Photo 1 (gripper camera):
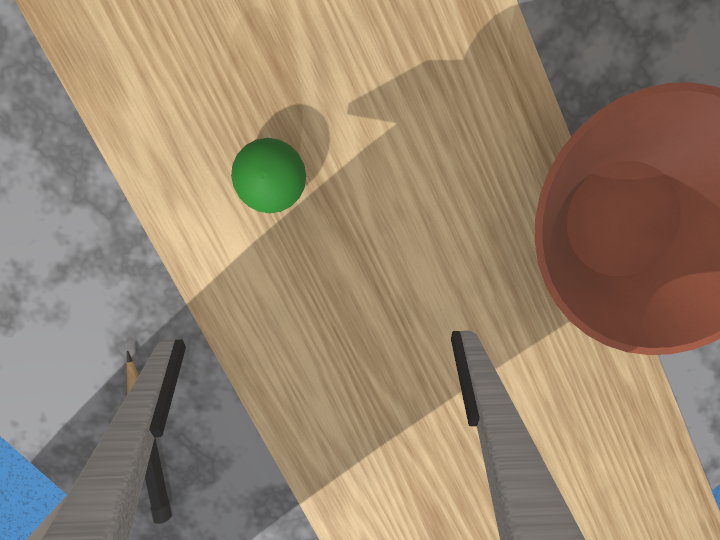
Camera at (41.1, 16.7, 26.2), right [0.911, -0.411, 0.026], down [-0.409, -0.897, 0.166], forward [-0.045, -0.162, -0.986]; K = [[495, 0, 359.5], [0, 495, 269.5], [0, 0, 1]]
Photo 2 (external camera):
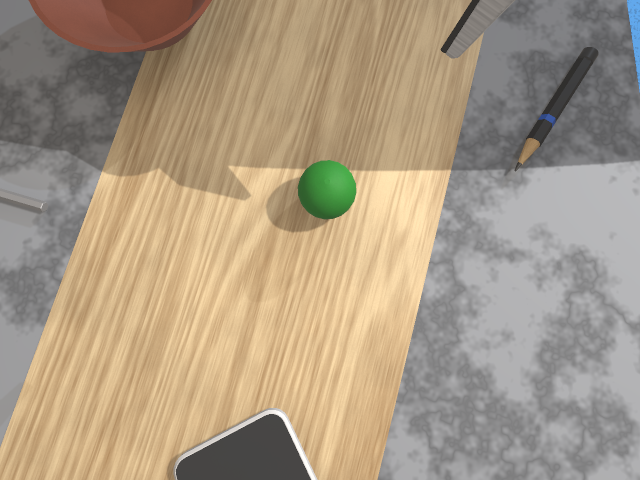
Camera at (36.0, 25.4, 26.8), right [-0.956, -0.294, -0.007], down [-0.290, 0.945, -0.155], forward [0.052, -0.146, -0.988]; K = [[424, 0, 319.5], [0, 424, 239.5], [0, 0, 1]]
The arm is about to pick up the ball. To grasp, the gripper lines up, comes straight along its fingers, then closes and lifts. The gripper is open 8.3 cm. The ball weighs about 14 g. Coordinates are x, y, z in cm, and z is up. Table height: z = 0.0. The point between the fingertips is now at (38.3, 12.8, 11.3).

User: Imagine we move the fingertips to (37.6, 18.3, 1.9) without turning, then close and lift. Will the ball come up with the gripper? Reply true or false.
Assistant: true

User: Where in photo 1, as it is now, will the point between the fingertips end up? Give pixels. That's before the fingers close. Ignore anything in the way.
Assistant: (268, 184)
